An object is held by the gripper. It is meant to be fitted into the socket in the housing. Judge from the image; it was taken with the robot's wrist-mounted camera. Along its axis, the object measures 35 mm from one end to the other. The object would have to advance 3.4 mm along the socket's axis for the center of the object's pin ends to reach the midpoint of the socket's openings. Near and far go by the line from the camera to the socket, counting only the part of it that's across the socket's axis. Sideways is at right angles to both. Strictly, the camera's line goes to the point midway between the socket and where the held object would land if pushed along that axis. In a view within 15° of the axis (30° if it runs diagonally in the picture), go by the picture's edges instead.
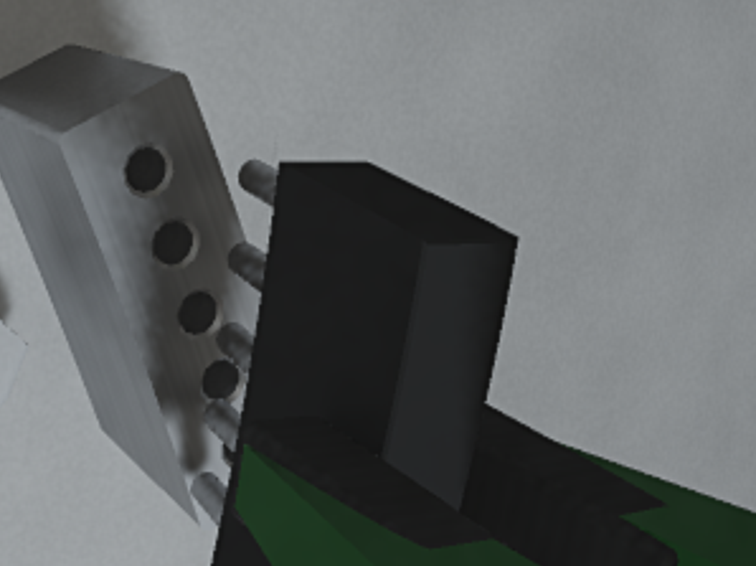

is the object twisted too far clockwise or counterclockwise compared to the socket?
clockwise

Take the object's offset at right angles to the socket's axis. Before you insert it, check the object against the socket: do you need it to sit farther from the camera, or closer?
Closer

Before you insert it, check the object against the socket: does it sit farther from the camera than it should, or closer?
Farther

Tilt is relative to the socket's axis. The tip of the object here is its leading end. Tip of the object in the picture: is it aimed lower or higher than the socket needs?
higher

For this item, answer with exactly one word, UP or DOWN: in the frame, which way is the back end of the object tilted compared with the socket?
DOWN
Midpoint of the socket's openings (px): (200, 314)
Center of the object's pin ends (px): (230, 337)
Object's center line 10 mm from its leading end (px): (276, 377)
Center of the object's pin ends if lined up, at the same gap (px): (215, 324)
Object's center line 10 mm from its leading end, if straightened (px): (279, 369)
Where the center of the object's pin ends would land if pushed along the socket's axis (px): (214, 327)
